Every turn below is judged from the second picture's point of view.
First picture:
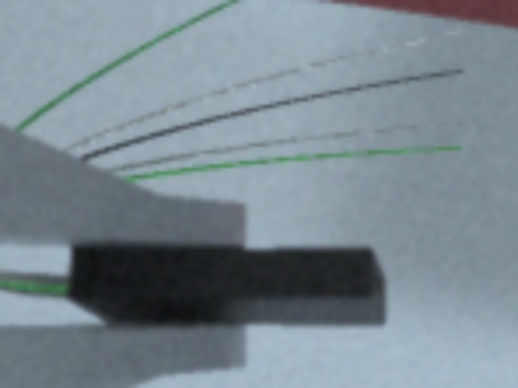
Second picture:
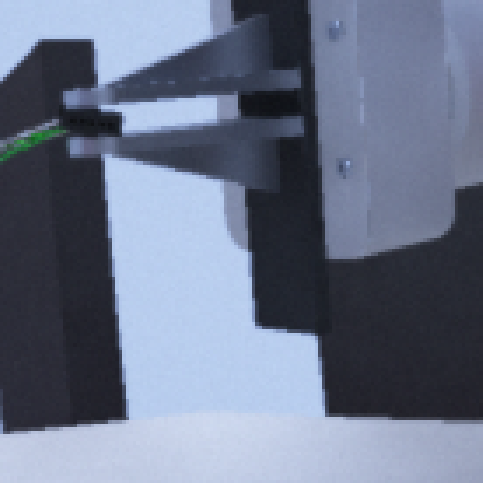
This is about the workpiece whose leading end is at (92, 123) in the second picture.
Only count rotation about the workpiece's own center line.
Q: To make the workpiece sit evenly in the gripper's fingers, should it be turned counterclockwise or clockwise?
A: Counterclockwise
